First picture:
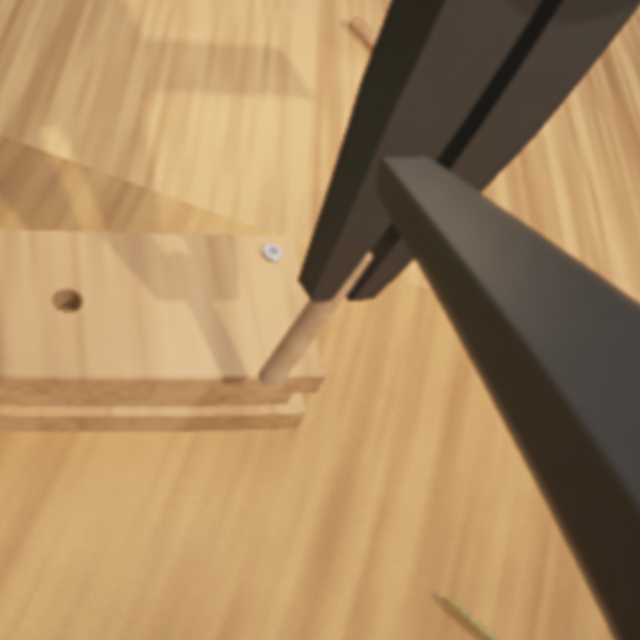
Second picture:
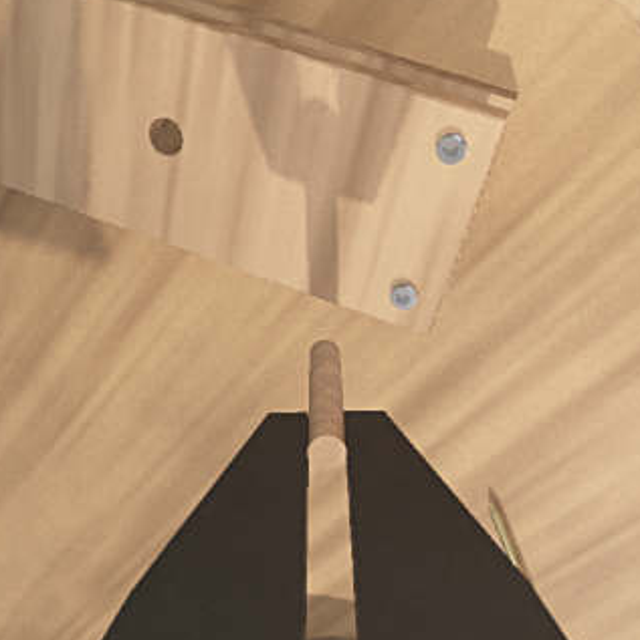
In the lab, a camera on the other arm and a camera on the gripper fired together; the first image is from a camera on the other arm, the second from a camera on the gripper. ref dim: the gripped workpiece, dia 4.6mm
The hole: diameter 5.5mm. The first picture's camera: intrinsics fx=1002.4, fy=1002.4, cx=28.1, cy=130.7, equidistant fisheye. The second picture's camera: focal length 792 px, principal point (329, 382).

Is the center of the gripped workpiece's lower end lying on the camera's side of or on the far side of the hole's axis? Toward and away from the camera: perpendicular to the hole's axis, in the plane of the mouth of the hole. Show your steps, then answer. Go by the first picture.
The first picture: tip at (269, 378), hole at (66, 299)
The second picture: tip at (324, 353), hole at (164, 137)
Let g be the gap along the axis, d the offset away from the first picture's camera, and s the offset to the right in the first picture
s ≈ 38.5 mm
In the first picture it looks -8.2 mm out along the axis: 0.61 g + 0.78 d - 0.14 s = -8.2
In the second picture it looks -6.6 mm out along the axis: 0.51 g - 0.74 d - 0.44 s = -6.6
Solving: g = 7.0 mm, d = -9.1 mm
Answer: Camera's side
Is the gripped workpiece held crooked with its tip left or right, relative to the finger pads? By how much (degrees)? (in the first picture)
0 degrees
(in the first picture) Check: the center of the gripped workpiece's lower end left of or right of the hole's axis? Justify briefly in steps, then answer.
Tip at (269, 378), hole at (66, 299)
Gap along the axis ≈ 6.9 mm
Pushed straight in, it lands at (259, 399)
Its miss has a component of 214.2 px right
Scale that way ≈ 5.57 px/mm
Offset = 214.2 / 5.57 = 38.5 mm
Answer: Right
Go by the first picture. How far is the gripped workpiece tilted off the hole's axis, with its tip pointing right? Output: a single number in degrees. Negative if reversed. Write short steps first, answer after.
Tip at (269, 378)
10 mm back along its center line: (297, 339)
If it were straight, that would be at (284, 345)
The difference has a component of 11.8 px right
At about 5.98 px/mm, that's 11.8 / 5.98 = 2.0 mm
Its back end leans asin(2.0 / 10) = 12° that way, so its tip points left
Answer: -12
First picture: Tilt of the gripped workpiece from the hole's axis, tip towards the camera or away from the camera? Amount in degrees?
Towards, 14 degrees
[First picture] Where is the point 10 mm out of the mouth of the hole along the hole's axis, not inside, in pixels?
(72, 265)
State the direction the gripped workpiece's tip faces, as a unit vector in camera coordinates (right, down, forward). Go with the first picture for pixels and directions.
[-0.33, 0.79, 0.52]
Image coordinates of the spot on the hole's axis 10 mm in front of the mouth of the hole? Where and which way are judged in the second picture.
(131, 153)
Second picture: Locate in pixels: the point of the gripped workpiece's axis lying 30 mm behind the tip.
(327, 452)
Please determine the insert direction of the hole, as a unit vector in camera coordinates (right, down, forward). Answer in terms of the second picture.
[0.29, -0.48, 0.83]
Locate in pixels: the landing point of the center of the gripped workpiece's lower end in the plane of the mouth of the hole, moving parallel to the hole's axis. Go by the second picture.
(337, 334)
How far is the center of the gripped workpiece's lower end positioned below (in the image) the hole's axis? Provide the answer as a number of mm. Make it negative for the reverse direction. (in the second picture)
28.9
